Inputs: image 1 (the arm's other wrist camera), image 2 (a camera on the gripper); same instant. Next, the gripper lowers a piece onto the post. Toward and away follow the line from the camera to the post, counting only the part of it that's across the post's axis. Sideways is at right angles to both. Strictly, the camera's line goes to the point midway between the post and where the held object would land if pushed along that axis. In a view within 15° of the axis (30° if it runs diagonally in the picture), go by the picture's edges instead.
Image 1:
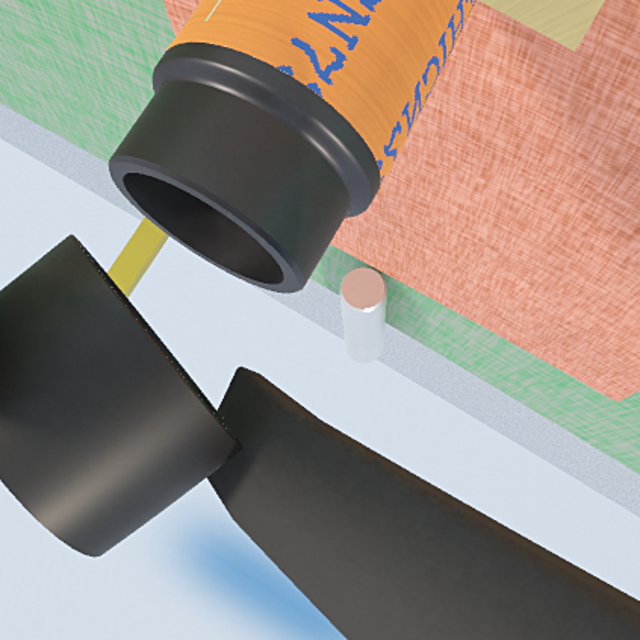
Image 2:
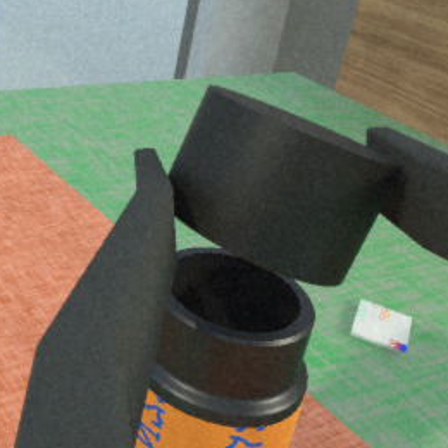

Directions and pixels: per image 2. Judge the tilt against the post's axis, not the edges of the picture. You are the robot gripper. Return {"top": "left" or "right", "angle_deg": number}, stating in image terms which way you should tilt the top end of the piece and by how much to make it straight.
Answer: {"top": "left", "angle_deg": 11}

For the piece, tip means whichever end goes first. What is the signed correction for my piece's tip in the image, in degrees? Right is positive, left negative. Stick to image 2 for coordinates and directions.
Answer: 11°

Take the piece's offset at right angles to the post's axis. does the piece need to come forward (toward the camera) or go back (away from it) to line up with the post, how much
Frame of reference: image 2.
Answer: back, 8 mm

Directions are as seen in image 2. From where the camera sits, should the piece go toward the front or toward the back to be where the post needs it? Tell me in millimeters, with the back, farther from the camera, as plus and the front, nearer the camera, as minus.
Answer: +8 mm

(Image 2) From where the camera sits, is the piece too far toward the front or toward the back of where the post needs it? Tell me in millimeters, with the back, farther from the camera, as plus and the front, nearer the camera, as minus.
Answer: -8 mm

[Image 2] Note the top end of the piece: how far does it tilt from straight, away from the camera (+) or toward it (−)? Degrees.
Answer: 15°

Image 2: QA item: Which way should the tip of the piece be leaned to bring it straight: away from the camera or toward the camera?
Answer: The tip should be leaned 15° away from the camera.
